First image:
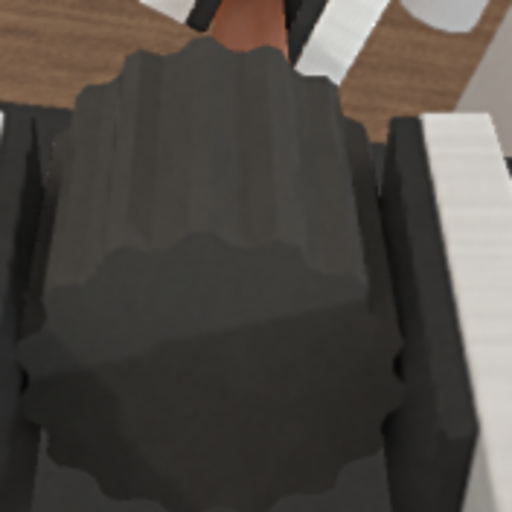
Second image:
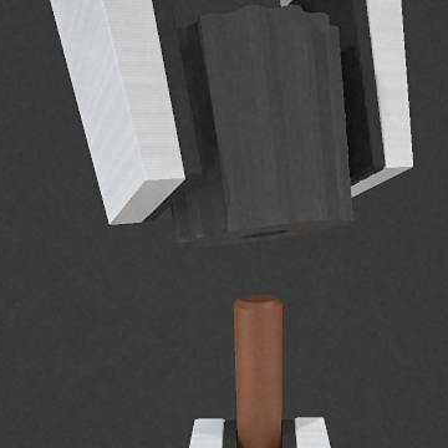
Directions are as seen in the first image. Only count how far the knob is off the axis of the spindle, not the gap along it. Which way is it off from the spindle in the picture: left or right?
Left

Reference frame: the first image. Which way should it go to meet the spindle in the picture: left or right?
Right

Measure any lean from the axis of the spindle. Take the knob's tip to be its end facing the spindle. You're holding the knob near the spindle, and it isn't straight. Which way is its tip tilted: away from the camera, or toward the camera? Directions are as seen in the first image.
toward

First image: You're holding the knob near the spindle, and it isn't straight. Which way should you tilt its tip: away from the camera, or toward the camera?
away

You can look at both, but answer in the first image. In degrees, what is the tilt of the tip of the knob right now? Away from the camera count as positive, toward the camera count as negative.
-12°

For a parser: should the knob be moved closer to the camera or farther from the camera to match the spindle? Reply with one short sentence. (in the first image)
It should be moved closer to the camera.

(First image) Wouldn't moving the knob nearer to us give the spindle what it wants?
Yes
